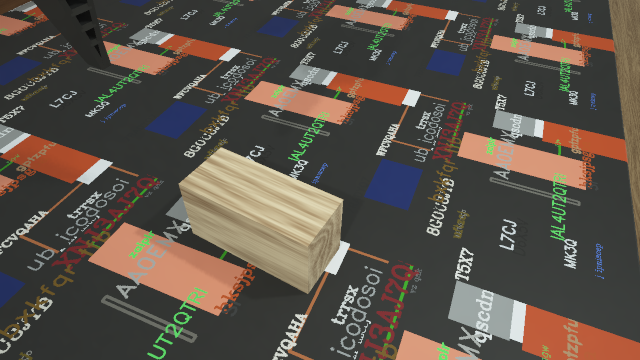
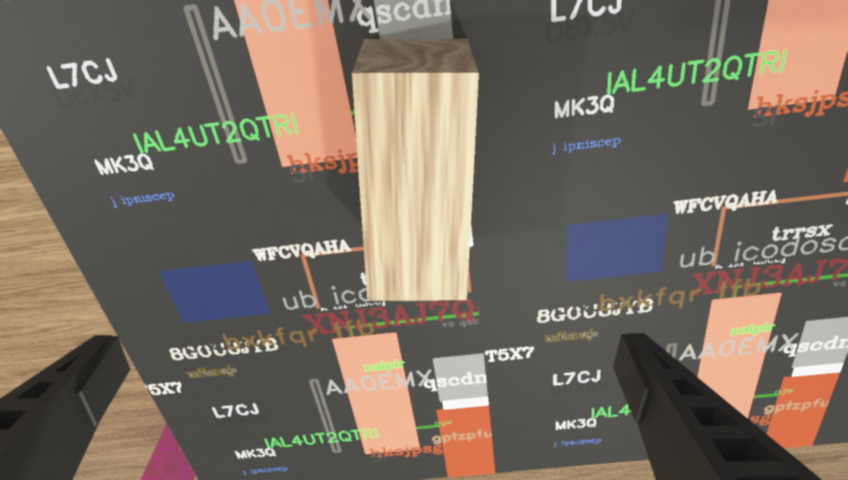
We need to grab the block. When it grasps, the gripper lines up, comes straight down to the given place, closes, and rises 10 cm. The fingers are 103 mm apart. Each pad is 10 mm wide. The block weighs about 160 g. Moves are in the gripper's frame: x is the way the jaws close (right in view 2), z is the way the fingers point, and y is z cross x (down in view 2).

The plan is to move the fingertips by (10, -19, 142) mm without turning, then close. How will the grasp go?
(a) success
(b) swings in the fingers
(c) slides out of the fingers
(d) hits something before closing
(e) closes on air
a

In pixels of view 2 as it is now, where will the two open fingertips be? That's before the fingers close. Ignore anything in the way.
(292, 72) and (544, 72)

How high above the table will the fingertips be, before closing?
32 mm

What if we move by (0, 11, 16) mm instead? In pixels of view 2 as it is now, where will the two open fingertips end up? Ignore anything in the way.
(166, 338) and (588, 336)

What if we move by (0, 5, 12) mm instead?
(153, 331) and (597, 329)
